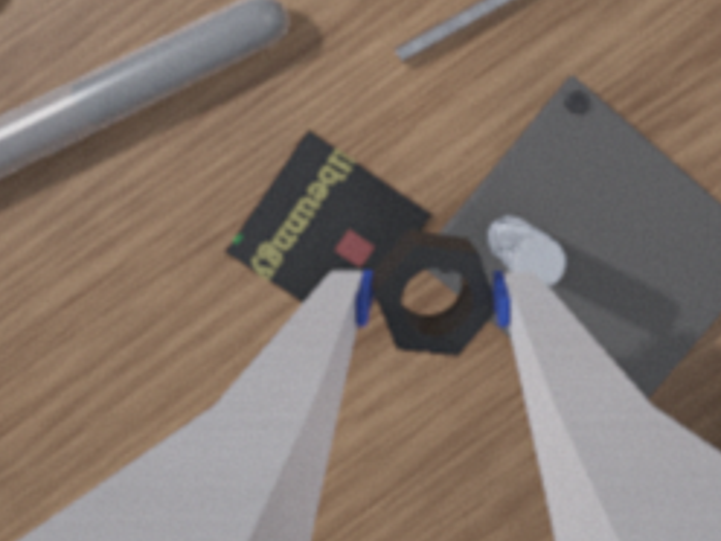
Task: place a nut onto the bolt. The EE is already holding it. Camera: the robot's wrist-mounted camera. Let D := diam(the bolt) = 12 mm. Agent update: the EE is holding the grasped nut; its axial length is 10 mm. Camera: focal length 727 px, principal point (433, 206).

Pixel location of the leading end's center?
(428, 282)
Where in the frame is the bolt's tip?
(540, 262)
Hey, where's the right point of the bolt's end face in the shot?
(565, 262)
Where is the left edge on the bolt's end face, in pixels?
(514, 263)
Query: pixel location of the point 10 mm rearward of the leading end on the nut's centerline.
(437, 301)
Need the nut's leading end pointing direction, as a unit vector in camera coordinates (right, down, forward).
[-0.16, -0.23, 0.96]
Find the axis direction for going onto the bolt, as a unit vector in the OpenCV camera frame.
[-0.07, -0.10, 0.99]
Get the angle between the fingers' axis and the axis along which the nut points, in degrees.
9
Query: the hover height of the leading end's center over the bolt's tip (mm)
27.0
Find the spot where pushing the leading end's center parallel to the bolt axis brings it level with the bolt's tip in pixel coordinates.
(421, 258)
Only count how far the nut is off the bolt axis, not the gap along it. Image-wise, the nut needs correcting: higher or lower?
Lower
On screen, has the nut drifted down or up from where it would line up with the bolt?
Up
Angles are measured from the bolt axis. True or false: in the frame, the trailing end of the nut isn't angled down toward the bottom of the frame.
False
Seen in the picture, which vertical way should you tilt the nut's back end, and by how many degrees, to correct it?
Up, 8°
